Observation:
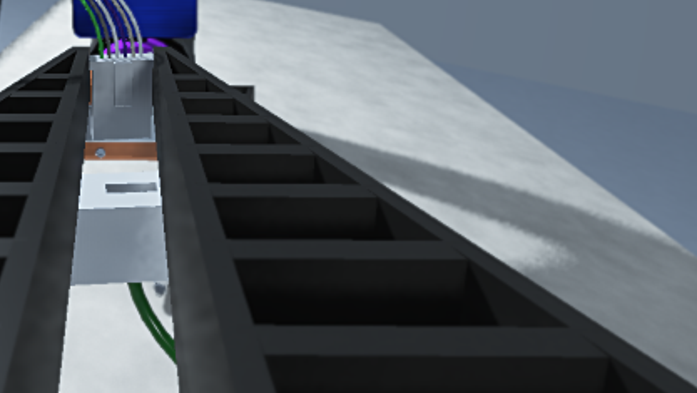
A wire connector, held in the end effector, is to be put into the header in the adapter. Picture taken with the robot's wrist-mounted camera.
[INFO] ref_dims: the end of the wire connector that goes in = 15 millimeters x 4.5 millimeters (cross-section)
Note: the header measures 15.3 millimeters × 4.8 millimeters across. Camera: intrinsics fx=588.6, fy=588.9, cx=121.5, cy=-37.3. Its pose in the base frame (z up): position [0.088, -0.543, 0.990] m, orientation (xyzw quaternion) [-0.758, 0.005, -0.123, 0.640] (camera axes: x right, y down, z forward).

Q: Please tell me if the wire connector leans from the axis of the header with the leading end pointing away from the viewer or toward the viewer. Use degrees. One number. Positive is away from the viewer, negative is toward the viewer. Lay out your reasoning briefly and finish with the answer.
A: If it were straight, the wire connector would be seen about 63° from end-on
It's seen about 63° from end-on
Its back end leans 63 - 63 = 0°
Answer: 0

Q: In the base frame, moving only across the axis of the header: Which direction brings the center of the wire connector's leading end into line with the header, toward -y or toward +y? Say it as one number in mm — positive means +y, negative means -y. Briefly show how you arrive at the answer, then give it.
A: Move to the right ≈ 3.1 mm, along [0.97, -0.18, 0.17]
Move away from the viewer ≈ 18.7 mm, along [0.17, 0.98, 0.03]
y: 3.1 × -0.18 + 18.7 × 0.98 = 17.8 mm
Answer: 17.8

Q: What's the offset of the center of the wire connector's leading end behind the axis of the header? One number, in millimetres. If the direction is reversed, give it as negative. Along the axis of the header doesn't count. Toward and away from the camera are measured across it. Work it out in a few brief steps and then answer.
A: Leading end at [120, 136], header at [131, 187]
Gap along the axis ≈ 25.9 mm
Pushed straight in, it lands at [120, 226]
Its miss has a component of 39.1 px toward the viewer
Scale that way ≈ 2.1 px/mm
Offset = 39.1 / 2.1 = 18.6 mm
Answer: -18.6

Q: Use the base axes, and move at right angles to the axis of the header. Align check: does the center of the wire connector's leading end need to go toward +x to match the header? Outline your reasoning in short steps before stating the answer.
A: Move to the right ≈ 3.1 mm, along [0.97, -0.18, 0.17]
Move away from the viewer ≈ 18.7 mm, along [0.17, 0.98, 0.03]
x: 3.1 × 0.97 + 18.7 × 0.17 = 6.2 mm
Answer: yes

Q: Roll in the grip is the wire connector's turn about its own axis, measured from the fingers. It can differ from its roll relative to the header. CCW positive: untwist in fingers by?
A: -8°

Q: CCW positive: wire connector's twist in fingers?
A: +8°

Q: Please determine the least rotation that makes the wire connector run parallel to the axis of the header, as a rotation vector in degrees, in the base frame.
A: [0, 0, 0]

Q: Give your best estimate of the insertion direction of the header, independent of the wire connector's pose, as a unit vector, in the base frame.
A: [0.17, 0.00, -0.98]

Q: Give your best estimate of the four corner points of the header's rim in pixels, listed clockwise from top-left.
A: [105, 184], [156, 182], [158, 191], [106, 193]

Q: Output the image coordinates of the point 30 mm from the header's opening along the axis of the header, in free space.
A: [132, 92]

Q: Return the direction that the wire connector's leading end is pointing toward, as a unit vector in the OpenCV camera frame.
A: [-0.01, 0.98, 0.18]

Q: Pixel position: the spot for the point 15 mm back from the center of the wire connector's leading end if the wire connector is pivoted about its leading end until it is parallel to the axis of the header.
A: [121, 80]

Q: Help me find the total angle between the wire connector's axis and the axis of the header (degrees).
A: 0 degrees
